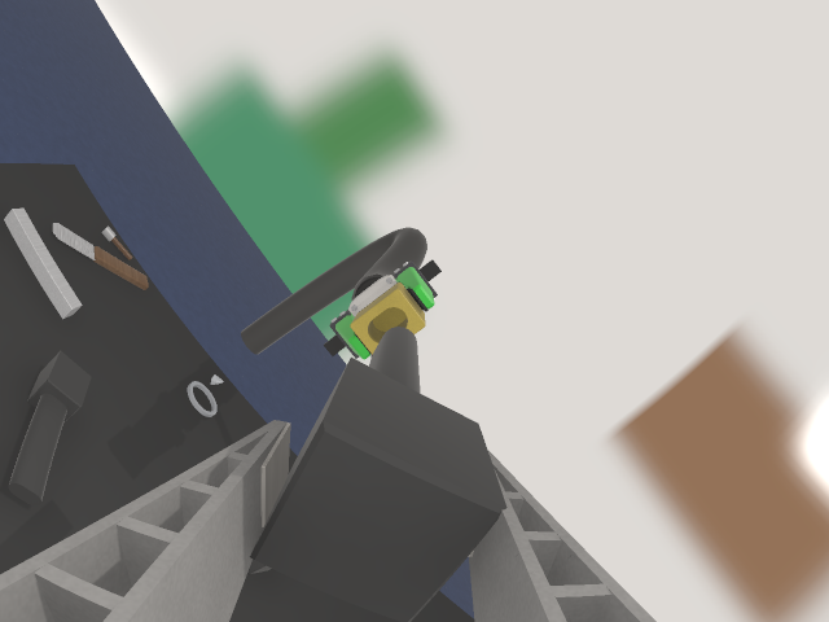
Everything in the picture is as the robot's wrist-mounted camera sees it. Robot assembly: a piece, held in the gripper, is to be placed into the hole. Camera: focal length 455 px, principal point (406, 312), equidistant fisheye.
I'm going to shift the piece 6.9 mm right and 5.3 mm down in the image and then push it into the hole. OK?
Not yet. That move goes the wrong way. Turn the piece 23.6 degrees clockwise, as seen from its back end. Move the piece 6.9 mm left and 5.3 mm down in the image. Then push it straight in.
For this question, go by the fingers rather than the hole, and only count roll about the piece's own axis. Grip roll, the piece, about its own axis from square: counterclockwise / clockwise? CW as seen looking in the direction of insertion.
Clockwise
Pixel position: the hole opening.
(387, 325)
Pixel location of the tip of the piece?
(393, 353)
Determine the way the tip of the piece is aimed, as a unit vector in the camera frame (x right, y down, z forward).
[0.01, -0.18, 0.98]
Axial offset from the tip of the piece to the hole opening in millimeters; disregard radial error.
Hard to tell from nearly end-on: about 62 to 88 mm. A look from the side would settle it.
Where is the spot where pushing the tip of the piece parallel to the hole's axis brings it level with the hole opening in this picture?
(400, 316)
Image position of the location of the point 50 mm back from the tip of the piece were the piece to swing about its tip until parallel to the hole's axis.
(385, 402)
